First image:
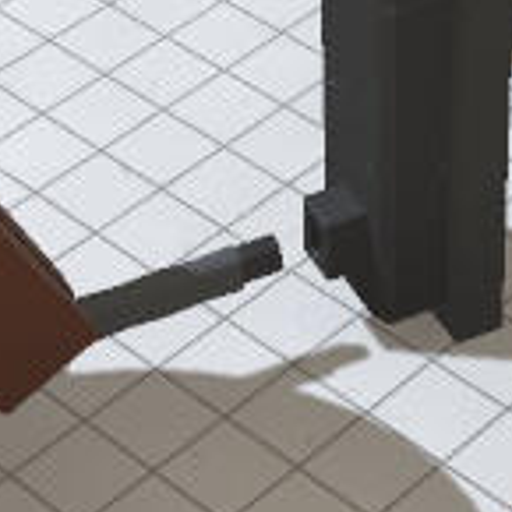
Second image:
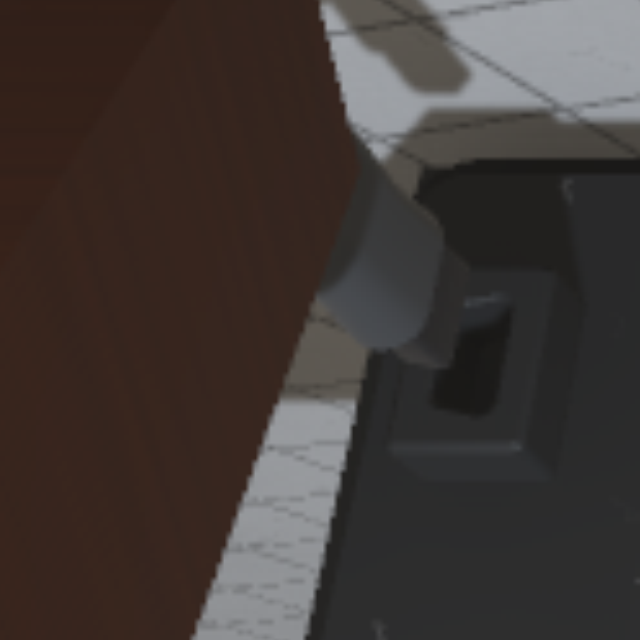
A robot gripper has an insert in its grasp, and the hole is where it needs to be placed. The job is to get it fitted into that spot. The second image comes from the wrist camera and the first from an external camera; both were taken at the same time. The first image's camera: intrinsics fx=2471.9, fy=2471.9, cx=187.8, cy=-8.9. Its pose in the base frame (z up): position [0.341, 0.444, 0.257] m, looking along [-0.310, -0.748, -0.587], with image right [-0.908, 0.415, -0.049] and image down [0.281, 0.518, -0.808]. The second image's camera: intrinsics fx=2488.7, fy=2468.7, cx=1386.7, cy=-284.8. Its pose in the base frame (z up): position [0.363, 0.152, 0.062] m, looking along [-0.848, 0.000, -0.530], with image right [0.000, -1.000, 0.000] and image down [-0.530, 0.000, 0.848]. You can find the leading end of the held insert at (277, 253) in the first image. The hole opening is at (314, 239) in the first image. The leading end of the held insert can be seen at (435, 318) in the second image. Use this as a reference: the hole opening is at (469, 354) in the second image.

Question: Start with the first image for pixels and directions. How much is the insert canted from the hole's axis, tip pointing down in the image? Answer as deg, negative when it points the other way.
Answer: 0
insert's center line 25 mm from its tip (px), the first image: (117, 309)
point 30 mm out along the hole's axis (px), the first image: (123, 306)
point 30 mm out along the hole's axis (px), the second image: (268, 156)
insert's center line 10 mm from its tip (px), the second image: (372, 256)
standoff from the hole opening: 6.0 mm
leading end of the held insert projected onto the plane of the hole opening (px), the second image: (470, 352)
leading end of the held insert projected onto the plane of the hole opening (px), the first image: (314, 240)
